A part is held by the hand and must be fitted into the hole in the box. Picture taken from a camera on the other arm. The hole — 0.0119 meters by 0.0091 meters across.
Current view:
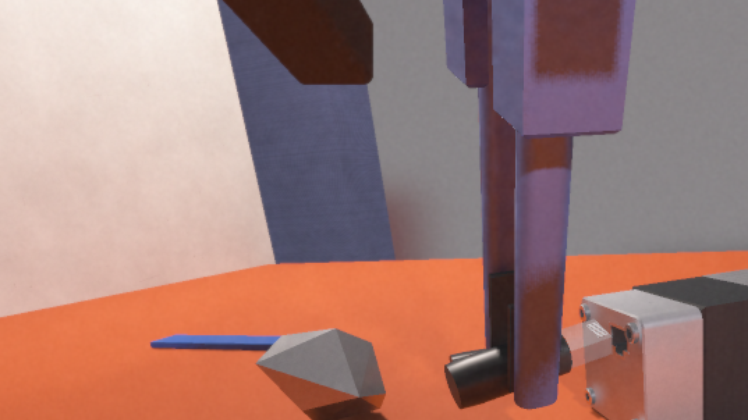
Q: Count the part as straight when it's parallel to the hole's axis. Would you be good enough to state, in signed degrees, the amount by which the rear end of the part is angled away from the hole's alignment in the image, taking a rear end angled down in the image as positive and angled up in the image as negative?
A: +8°

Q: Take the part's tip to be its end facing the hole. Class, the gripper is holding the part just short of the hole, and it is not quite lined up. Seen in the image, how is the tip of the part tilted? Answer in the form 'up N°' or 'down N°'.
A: up 8°

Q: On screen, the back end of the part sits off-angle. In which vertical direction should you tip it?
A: Up

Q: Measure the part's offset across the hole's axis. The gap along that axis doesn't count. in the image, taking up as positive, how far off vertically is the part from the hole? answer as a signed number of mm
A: +2 mm

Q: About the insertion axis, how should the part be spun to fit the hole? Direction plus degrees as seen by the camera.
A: CCW 20°

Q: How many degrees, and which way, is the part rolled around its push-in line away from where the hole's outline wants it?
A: 20° clockwise.

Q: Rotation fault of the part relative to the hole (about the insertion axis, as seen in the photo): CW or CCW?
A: CW

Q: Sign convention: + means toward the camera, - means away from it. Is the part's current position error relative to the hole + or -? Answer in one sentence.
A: The error is +.
